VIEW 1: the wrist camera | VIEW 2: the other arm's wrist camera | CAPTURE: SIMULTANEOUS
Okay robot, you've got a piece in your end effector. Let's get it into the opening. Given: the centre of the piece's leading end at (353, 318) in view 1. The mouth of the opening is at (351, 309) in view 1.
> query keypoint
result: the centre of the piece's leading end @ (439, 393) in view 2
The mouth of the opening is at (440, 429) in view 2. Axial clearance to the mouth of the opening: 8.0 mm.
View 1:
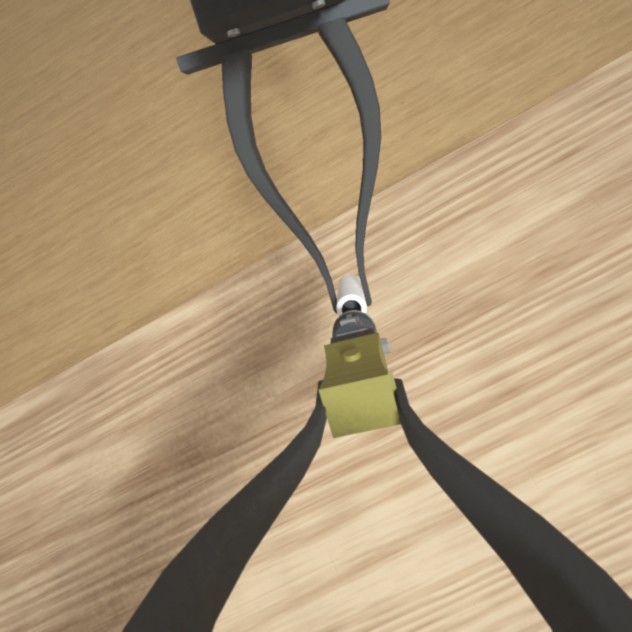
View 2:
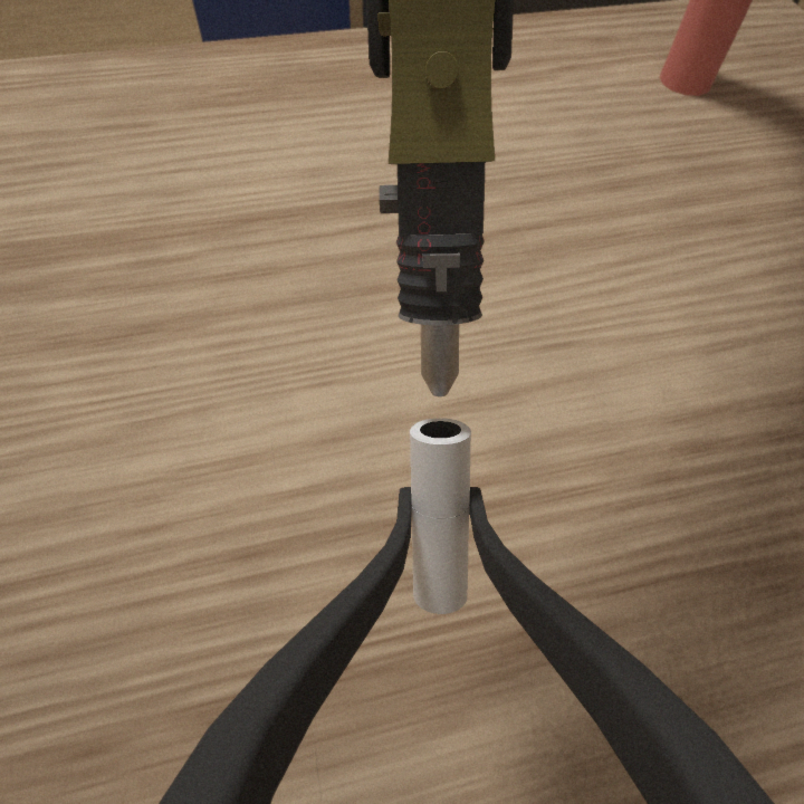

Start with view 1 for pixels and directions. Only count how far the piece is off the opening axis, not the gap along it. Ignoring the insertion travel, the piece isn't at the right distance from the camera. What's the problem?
It's too far from the camera.

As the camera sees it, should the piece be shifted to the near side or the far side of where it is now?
the near side
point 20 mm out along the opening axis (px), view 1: (352, 322)
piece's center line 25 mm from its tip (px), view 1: (354, 336)
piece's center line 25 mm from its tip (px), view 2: (439, 282)
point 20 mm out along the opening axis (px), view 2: (440, 344)
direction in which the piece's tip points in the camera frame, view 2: [0.02, 0.93, 0.37]
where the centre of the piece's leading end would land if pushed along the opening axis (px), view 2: (439, 426)
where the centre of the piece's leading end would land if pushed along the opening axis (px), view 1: (352, 312)
